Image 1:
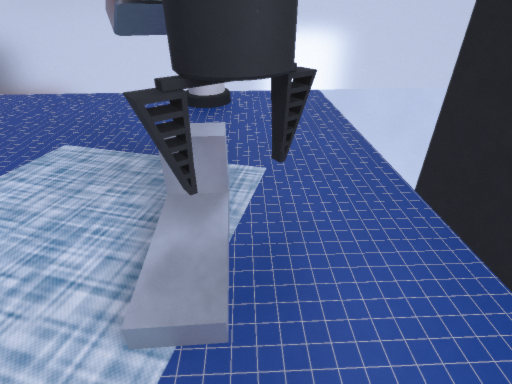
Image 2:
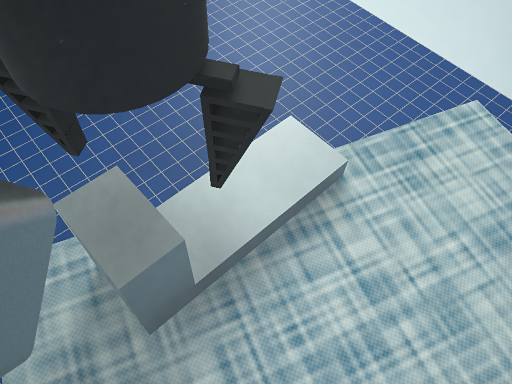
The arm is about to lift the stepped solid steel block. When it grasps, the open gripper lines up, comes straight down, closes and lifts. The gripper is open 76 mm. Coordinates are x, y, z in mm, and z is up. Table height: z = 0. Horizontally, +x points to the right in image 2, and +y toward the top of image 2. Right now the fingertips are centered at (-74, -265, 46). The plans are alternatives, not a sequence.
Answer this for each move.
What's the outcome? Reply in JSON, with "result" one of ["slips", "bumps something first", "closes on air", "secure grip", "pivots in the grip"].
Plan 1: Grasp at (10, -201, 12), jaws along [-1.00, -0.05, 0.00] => {"result": "slips"}
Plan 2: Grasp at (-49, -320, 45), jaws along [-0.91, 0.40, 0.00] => {"result": "bumps something first"}
